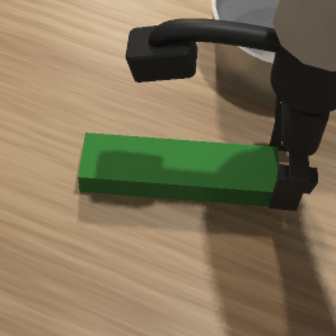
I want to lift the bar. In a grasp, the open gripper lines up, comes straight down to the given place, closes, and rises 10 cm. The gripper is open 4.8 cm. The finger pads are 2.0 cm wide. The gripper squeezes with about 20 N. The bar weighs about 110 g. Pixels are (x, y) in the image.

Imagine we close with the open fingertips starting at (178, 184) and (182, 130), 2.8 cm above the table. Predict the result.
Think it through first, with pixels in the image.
Way in: clear.
Between the pads: nothing. They close 0.8 cm short of it.
Answer: The fingers miss it, and close on air.
